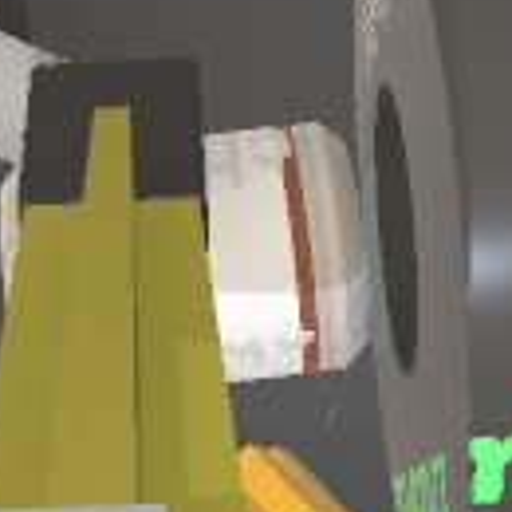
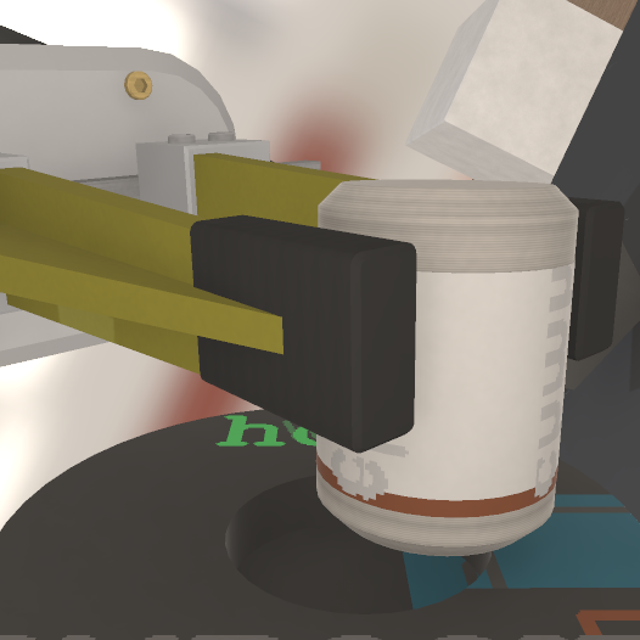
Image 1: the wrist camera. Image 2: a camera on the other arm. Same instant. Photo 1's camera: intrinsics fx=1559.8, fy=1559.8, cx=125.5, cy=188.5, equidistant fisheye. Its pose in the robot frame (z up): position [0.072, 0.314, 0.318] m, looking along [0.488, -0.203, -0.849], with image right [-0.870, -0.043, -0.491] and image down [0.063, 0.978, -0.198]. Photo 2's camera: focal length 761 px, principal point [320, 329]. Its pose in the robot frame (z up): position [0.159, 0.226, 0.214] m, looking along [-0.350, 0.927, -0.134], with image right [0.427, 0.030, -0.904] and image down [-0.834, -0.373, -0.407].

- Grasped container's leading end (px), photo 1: [353, 242]
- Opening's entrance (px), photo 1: [394, 229]
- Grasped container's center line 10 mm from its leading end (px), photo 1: [244, 255]
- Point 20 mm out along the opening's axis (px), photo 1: [165, 248]
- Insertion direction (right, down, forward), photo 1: [1.00, -0.08, -0.05]
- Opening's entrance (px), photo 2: [357, 531]
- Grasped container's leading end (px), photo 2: [431, 507]
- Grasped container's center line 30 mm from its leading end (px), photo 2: [445, 194]
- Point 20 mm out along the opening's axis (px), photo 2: [360, 338]
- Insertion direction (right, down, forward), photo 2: [0.00, 0.96, 0.27]
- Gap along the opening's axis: 3.1 mm
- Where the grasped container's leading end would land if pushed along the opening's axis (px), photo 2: [430, 535]
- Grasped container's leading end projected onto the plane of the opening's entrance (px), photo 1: [386, 239]

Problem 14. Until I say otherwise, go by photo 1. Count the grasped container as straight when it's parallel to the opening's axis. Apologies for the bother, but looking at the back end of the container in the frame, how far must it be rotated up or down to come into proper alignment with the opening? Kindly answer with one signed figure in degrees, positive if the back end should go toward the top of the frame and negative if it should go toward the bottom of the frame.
+2°

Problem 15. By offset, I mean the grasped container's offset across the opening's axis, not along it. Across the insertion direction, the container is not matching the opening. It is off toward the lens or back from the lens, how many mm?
Back from the lens, 7.1 mm.

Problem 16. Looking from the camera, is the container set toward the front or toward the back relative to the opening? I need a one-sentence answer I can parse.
It is set toward the back.
